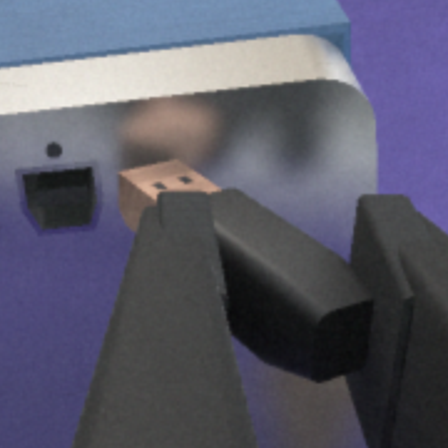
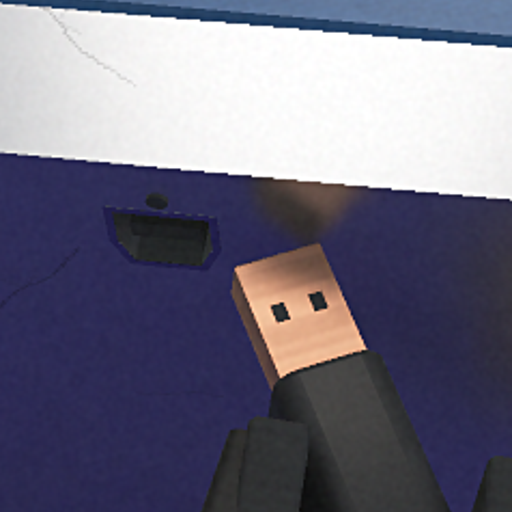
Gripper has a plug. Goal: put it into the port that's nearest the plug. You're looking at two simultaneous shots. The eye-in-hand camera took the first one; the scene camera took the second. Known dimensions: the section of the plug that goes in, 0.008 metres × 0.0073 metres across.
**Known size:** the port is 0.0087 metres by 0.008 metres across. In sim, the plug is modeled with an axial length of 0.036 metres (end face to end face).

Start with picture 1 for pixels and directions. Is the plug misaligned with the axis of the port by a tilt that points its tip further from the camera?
yes

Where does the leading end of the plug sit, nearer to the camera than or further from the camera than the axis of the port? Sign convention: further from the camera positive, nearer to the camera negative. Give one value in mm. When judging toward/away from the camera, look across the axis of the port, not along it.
-2.7

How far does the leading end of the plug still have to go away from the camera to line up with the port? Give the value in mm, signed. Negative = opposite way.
2.7

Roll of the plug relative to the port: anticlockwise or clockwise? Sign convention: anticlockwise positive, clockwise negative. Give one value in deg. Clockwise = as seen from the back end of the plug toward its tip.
-8

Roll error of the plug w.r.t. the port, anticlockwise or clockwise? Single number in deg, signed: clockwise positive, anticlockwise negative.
8

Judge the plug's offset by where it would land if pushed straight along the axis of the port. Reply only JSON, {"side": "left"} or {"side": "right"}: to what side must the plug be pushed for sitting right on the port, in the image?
{"side": "left"}

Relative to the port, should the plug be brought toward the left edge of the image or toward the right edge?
It should be brought toward the left edge.

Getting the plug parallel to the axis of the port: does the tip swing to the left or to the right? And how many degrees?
right, 29°
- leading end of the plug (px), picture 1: (146, 192)
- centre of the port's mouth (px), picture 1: (61, 199)
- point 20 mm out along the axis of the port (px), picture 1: (54, 285)
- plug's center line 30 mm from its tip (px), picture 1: (305, 311)
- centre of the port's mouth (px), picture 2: (164, 239)
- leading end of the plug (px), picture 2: (273, 274)
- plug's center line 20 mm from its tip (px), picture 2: (355, 468)
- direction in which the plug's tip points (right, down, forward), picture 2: [-0.38, -0.76, 0.52]
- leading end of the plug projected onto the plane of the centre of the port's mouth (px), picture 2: (278, 242)
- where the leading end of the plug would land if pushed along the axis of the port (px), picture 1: (145, 180)

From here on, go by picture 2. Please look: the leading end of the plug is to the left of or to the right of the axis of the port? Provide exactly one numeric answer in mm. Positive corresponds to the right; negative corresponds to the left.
10.1

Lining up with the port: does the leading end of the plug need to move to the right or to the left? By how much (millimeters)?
left, 10.1 mm
